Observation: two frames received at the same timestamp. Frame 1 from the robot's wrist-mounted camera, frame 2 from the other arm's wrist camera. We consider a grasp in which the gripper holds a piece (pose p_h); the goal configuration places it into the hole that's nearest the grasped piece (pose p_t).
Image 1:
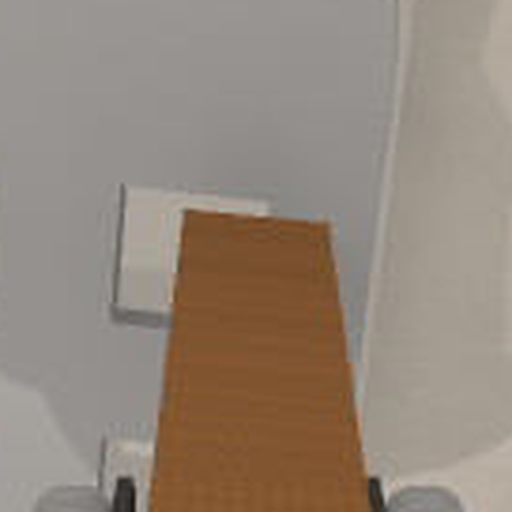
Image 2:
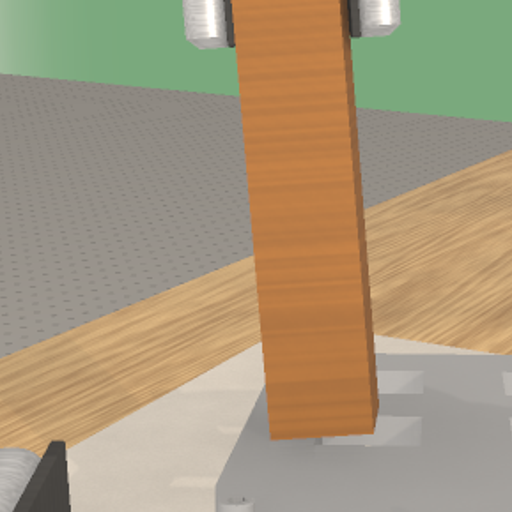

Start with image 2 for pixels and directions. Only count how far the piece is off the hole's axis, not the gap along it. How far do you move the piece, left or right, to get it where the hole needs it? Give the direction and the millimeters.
8.2 mm right

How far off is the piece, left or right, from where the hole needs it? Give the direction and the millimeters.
8.2 mm left
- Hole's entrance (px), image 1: (188, 263)
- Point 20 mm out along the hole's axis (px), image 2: (370, 327)

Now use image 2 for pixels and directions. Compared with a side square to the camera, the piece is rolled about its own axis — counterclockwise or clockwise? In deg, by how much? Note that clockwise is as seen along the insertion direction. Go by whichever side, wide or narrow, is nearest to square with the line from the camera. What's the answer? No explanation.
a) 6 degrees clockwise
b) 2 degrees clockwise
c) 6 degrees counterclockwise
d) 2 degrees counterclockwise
a
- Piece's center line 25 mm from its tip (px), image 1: (248, 355)

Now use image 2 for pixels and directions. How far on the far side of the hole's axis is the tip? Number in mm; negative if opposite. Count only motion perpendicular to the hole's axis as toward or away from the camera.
+2.1

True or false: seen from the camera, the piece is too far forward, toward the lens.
False
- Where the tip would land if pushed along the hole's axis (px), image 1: (249, 281)
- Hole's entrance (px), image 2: (369, 430)
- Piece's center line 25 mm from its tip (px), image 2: (316, 295)
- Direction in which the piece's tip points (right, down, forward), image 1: [0.00, -0.29, 0.96]
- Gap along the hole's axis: 0.9 mm
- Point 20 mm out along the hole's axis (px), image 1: (169, 315)
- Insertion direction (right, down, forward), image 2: [-0.01, 0.99, 0.13]
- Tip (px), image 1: (248, 283)
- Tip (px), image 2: (326, 422)
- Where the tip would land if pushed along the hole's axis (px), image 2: (326, 427)
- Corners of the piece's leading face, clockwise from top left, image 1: (183, 208), (328, 223), (312, 356), (170, 343)

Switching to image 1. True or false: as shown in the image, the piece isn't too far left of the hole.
True

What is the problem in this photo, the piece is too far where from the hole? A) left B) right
B

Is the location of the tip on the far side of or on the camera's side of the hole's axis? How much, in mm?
0.0 mm

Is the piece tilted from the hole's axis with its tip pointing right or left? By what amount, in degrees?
5 degrees left

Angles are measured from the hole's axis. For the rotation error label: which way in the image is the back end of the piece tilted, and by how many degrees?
Right, 5°
